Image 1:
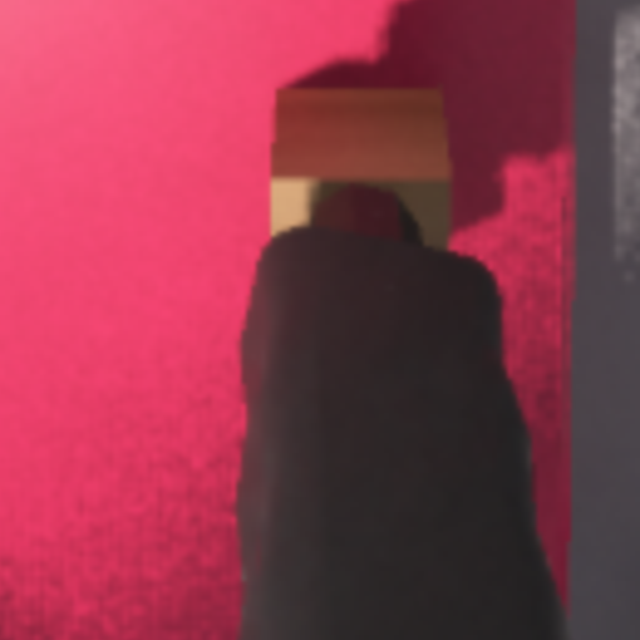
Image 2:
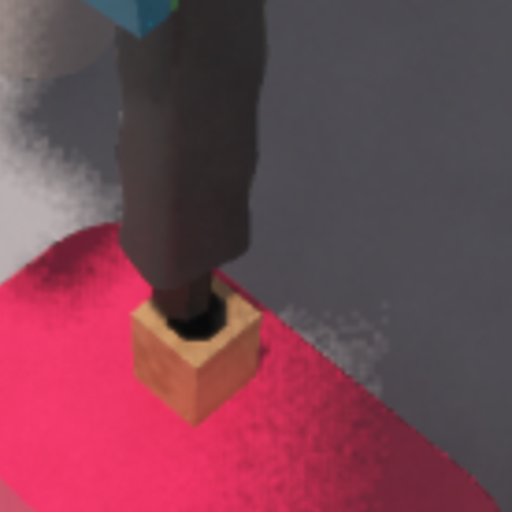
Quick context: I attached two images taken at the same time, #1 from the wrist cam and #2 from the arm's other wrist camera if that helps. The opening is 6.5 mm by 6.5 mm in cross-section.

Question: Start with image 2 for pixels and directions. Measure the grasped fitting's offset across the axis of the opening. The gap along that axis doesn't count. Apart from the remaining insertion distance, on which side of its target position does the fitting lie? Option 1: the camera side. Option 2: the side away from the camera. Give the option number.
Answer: 2
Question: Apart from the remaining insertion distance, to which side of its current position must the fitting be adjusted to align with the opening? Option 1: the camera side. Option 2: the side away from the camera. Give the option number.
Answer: 1
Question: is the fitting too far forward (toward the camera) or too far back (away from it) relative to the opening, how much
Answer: too far back, 1.6 mm
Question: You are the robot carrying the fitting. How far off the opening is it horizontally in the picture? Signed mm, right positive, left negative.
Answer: -1.6 mm
